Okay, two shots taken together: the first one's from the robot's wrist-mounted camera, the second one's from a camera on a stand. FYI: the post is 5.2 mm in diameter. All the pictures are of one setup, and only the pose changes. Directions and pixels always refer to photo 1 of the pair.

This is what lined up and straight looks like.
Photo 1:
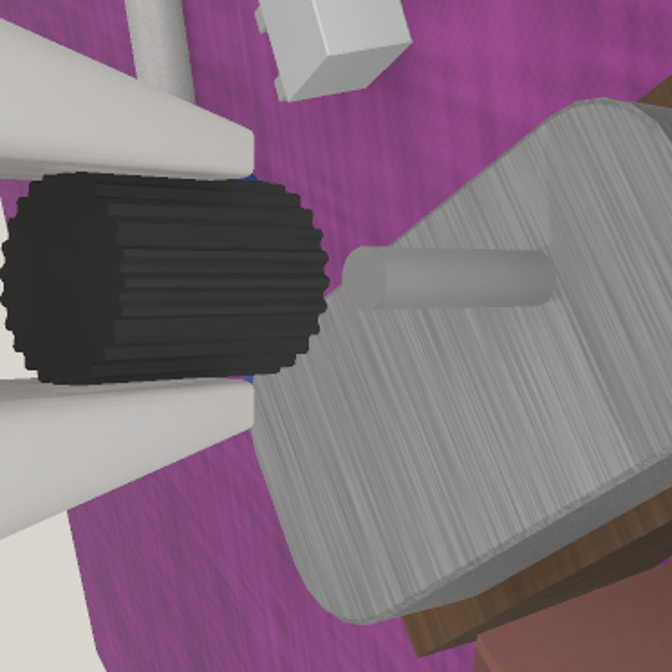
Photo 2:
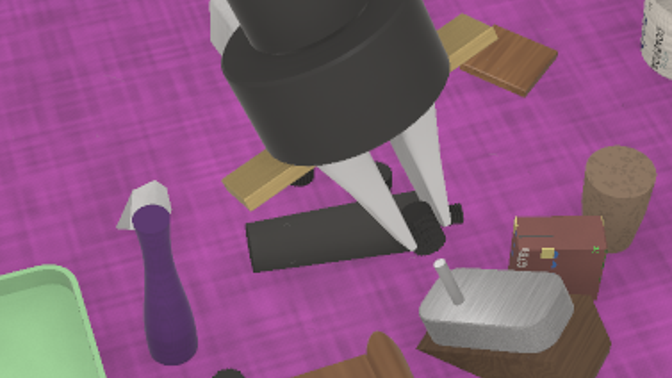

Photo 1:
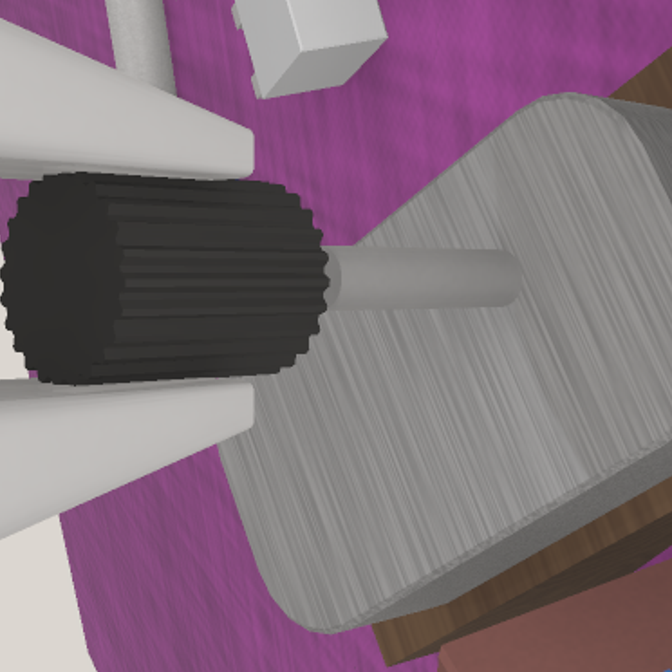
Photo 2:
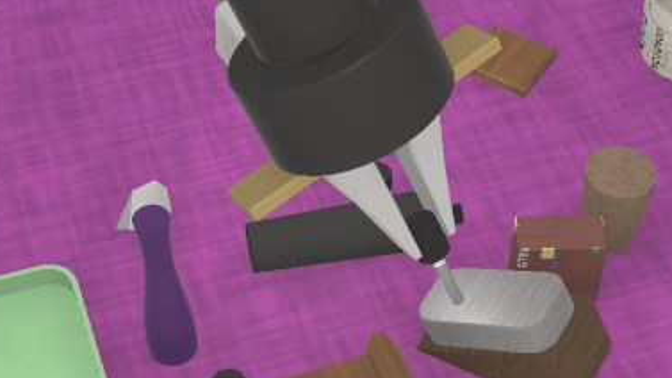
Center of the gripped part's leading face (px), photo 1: (263, 278)
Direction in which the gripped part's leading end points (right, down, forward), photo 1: [0.62, 0.00, 0.78]

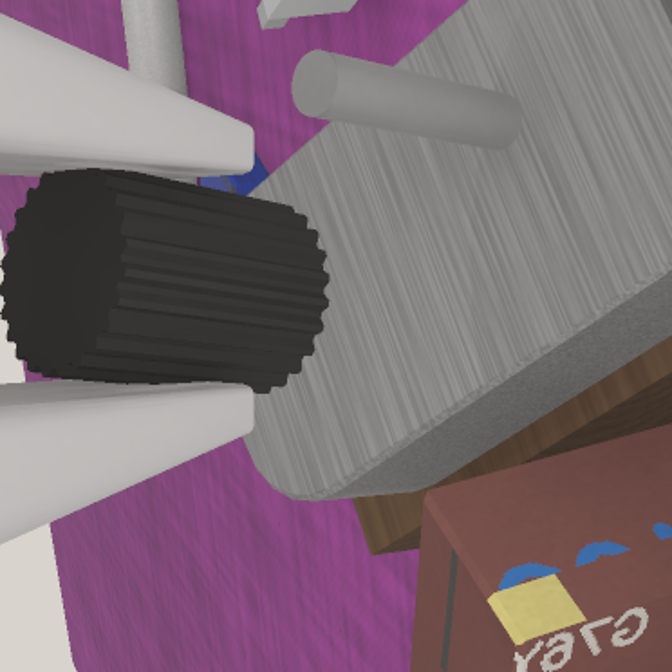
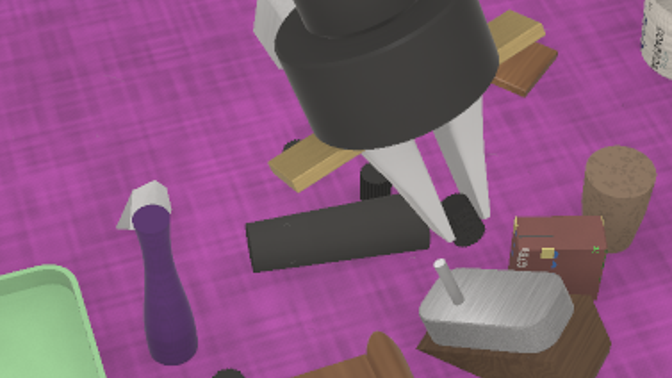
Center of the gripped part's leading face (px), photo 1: (263, 298)
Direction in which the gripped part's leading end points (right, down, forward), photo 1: [0.62, 0.13, 0.77]

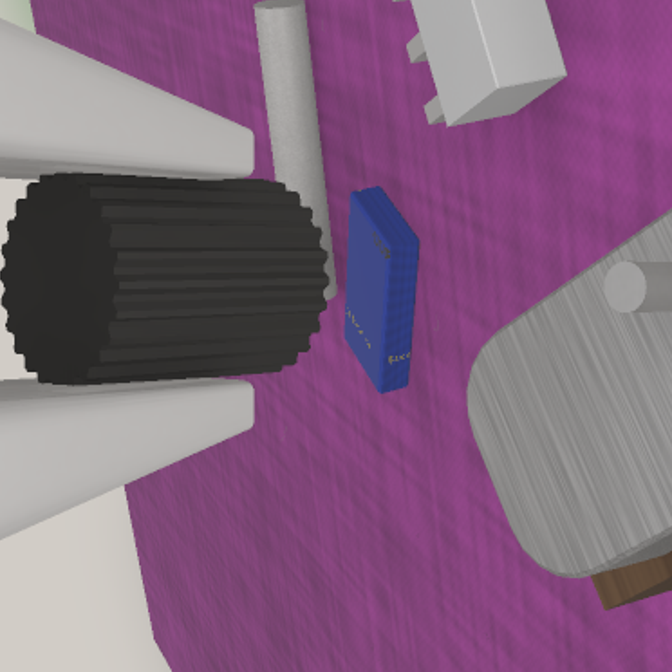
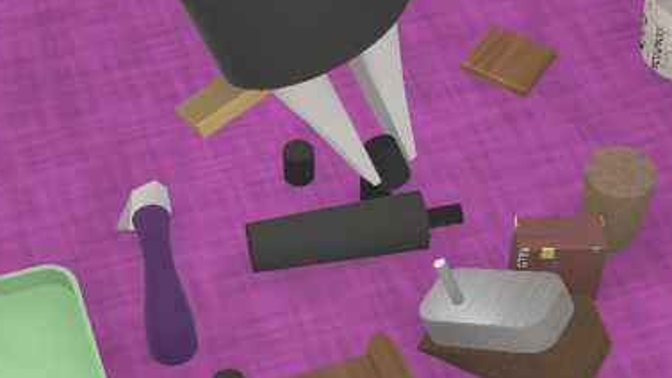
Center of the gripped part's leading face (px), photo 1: (265, 276)
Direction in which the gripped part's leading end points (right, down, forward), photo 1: [0.65, -0.02, 0.76]

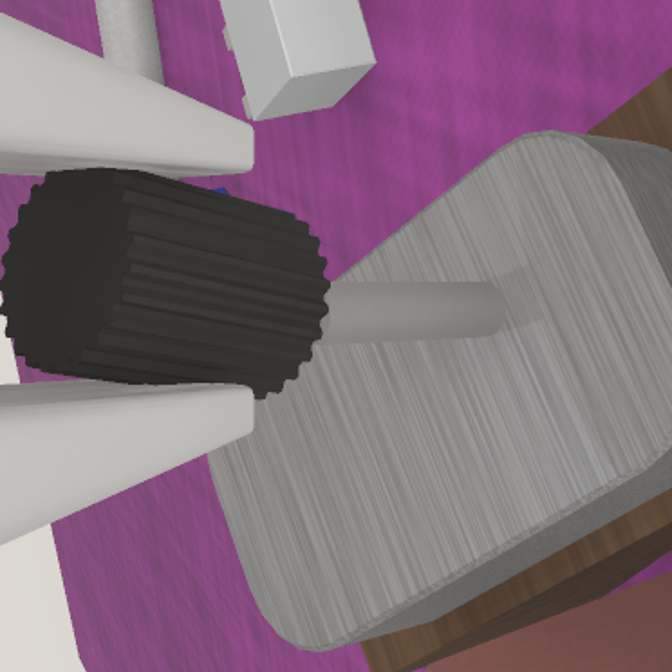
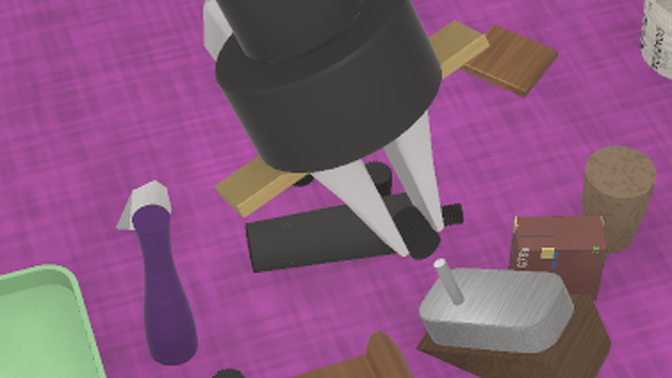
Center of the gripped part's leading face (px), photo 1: (261, 304)
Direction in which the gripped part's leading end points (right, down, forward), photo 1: [0.60, 0.17, 0.78]

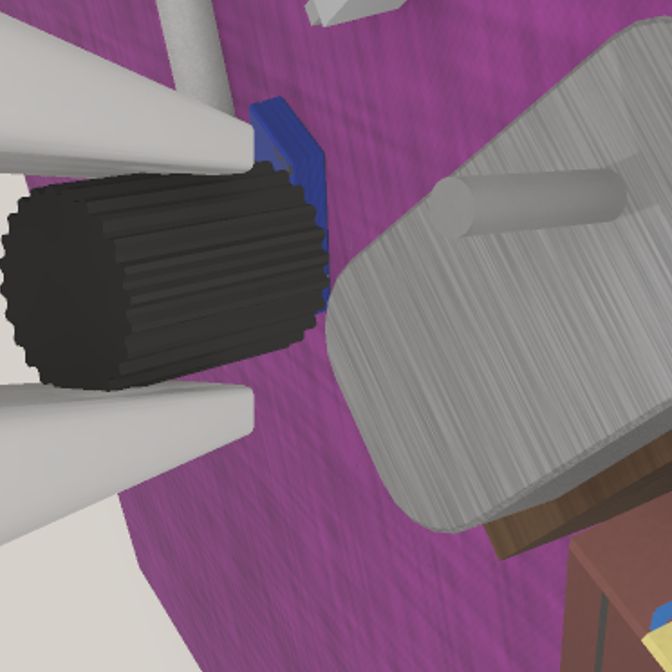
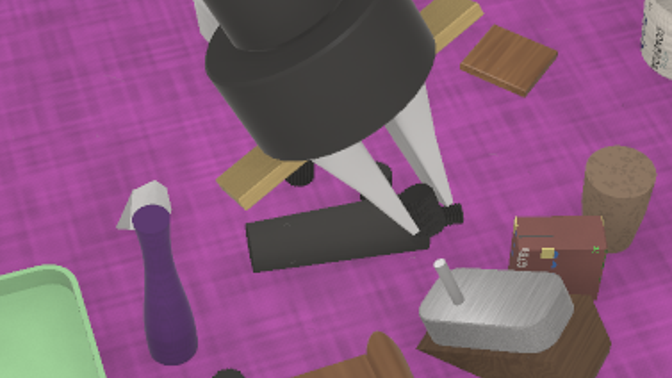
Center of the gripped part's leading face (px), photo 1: (261, 254)
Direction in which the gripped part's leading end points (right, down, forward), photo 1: [0.60, -0.17, 0.78]
